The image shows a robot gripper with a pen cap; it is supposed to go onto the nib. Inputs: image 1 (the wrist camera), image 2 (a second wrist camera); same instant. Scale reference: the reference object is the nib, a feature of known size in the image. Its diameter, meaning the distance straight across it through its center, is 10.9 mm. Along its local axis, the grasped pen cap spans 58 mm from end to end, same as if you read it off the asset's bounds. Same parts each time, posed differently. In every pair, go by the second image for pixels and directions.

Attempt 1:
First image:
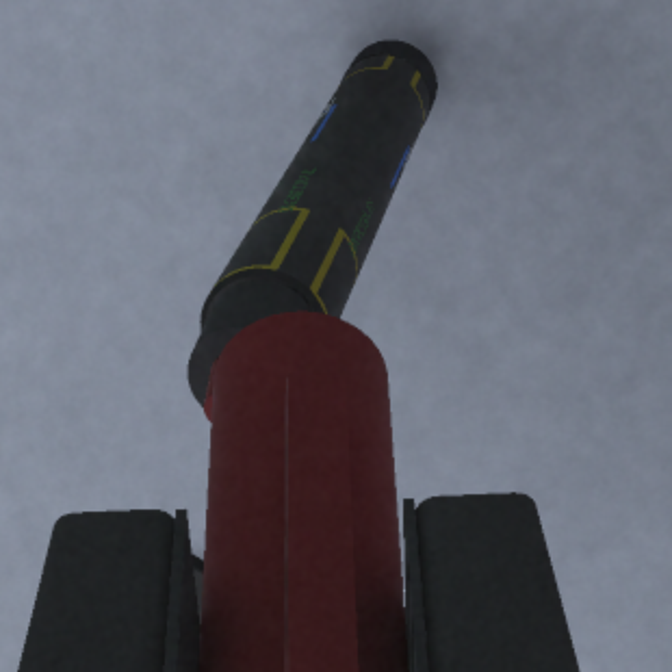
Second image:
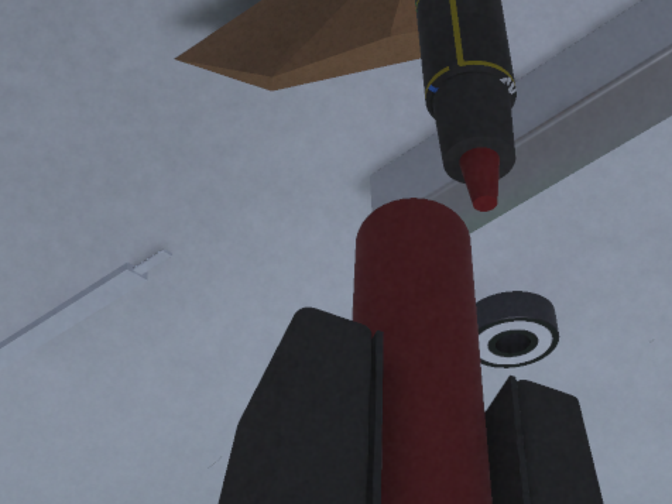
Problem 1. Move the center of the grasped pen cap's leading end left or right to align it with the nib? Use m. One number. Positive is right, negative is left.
0.0098

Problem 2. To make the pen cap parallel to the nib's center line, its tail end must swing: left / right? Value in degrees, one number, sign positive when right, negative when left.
1.7
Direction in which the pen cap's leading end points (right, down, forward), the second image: [-0.06, -0.60, 0.80]
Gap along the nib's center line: 0.0050 m

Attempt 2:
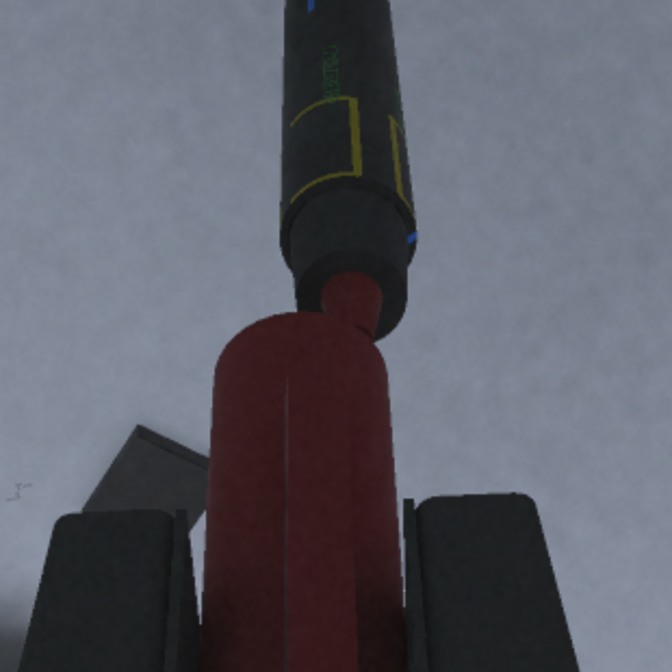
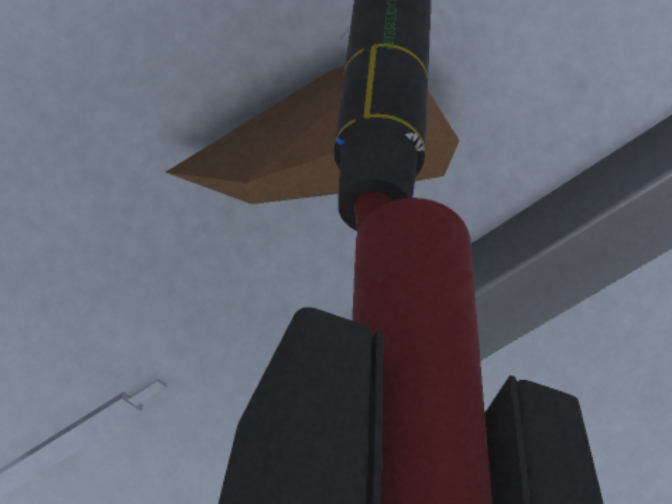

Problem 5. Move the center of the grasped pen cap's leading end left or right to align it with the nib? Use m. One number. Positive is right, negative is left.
-0.0054

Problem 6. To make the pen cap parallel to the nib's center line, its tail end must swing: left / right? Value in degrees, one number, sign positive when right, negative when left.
-2.1
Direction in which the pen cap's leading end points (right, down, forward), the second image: [-0.06, -0.60, 0.80]
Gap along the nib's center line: 0.0009 m

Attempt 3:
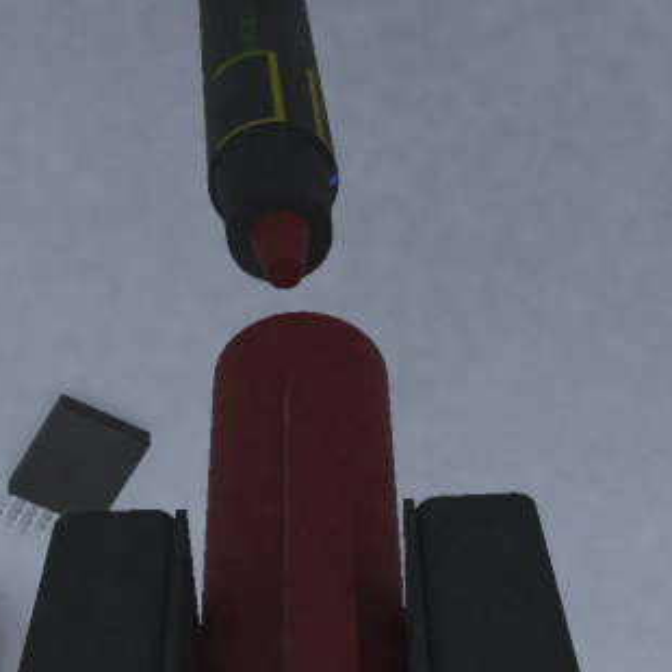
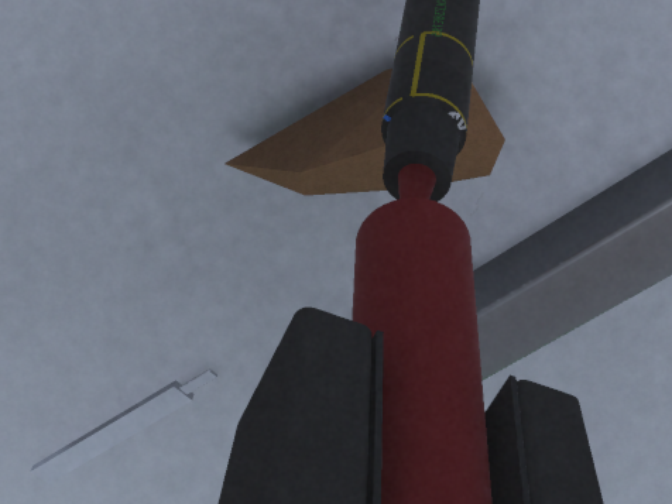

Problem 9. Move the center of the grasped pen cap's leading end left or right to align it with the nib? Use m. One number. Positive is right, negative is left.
-0.0008

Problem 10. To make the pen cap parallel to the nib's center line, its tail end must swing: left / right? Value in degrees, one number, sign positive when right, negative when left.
-5.2
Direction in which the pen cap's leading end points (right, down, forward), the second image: [-0.06, -0.60, 0.80]
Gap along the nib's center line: 0.0118 m

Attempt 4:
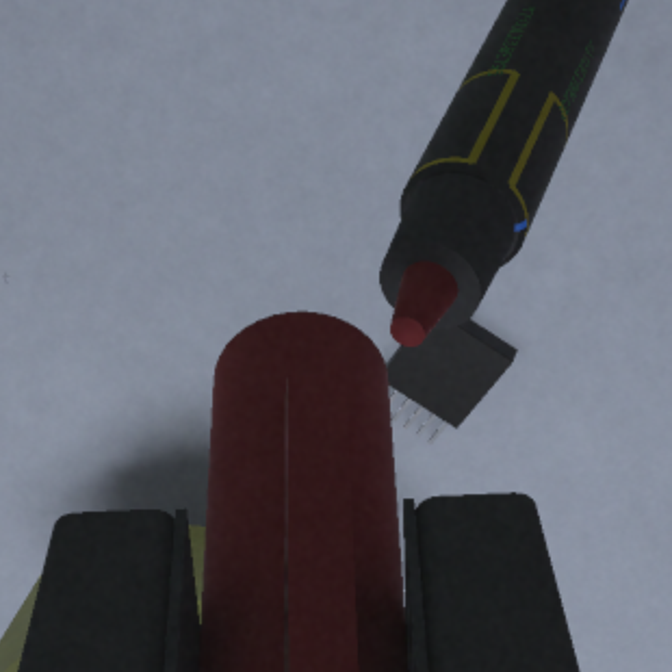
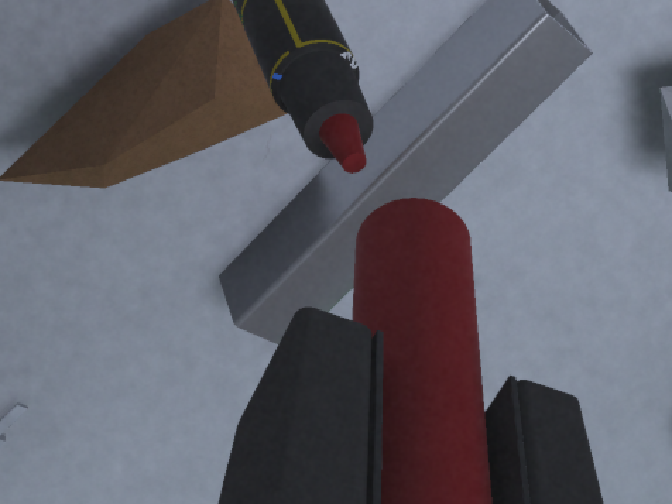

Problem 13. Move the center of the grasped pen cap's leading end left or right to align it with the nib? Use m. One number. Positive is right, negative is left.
-0.0023

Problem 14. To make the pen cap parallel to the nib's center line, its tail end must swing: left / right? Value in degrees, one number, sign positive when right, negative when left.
14.6
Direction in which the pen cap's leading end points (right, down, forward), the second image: [-0.06, -0.60, 0.80]
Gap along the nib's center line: 0.0123 m
